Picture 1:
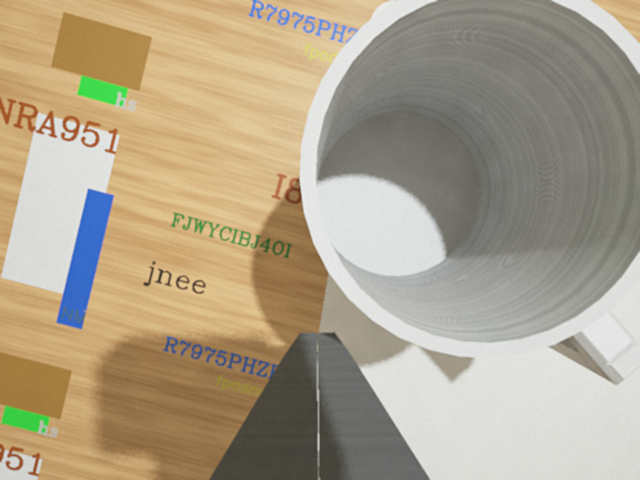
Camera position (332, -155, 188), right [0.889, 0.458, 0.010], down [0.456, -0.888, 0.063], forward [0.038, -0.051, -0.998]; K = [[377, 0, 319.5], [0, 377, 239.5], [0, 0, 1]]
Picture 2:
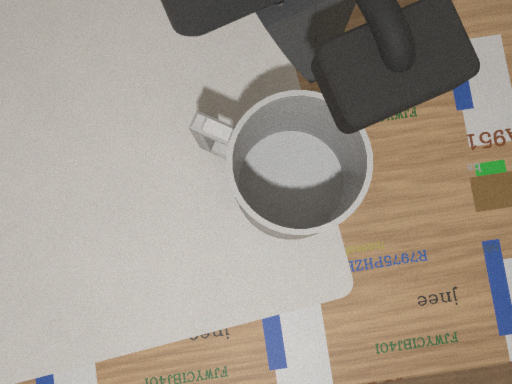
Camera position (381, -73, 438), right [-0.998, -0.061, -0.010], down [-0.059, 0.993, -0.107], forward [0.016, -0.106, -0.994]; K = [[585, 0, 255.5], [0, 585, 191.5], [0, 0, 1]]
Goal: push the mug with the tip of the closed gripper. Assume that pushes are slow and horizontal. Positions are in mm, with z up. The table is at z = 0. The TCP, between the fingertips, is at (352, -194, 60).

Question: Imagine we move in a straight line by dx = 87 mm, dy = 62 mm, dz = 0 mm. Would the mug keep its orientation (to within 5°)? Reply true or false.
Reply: false
